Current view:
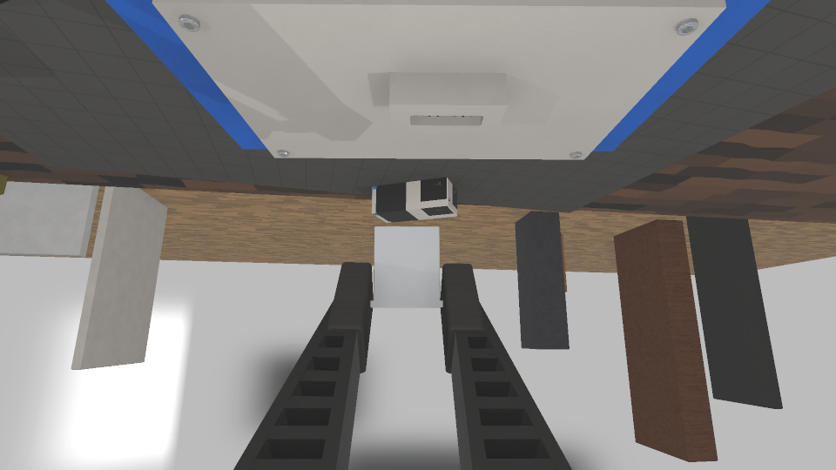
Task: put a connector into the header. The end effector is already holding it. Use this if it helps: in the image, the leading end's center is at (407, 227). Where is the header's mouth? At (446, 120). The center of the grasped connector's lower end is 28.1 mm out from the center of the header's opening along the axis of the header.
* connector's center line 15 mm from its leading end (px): (406, 274)
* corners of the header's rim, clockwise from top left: (410, 115), (483, 115), (480, 125), (410, 125)
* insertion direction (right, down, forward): [0.00, -0.97, 0.23]
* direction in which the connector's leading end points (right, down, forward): [0.00, -0.99, 0.17]
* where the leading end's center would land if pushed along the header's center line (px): (407, 147)
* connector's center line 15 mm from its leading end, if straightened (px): (406, 273)
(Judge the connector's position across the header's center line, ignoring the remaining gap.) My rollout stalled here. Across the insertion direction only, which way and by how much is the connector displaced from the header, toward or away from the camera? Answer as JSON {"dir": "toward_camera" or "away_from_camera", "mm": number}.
{"dir": "away_from_camera", "mm": 17.3}
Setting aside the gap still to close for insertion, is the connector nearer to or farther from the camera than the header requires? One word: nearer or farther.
farther
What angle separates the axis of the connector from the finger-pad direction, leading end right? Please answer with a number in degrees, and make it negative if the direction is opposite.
-1
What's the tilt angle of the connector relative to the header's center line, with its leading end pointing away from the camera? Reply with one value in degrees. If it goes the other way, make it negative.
-4
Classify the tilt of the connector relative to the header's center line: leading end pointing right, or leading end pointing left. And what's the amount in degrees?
0°
